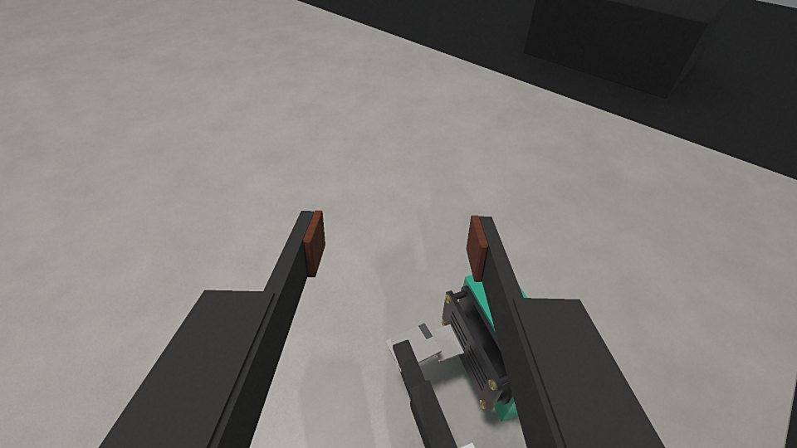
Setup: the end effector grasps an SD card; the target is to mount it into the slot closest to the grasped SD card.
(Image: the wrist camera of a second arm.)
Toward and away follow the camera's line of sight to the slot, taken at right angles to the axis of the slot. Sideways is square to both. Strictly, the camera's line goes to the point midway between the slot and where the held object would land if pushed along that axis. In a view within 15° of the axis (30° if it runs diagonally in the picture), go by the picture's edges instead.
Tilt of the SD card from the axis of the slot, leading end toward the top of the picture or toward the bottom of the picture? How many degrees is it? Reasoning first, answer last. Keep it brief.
Leading end at [432, 337]
30 mm back along its center line: [395, 354]
If it were straight, that would be at [393, 351]
The difference has a component of 4.3 px toward the bottom of the picture
At about 1.51 px/mm, that's 4.3 / 1.51 = 2.8 mm
Its rear end leans asin(2.8 / 30) = 5° that way, so its leading end points toward the top of the picture
Answer: Up, 5 degrees

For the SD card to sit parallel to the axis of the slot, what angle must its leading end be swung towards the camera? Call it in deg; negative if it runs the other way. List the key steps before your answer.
If it were straight, the SD card would be seen about 77° from end-on
It's seen about 71° from end-on
Its rear end leans 77 - 71 = 6° nearer to the camera, so its leading end points further from the camera
Answer: 6
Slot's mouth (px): [458, 330]
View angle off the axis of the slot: 73 degrees
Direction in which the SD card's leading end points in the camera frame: [0.88, -0.30, 0.37]

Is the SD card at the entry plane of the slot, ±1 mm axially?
No
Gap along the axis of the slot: 19.4 mm
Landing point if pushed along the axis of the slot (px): [457, 328]
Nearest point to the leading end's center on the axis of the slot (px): [433, 339]
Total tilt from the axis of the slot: 8 degrees
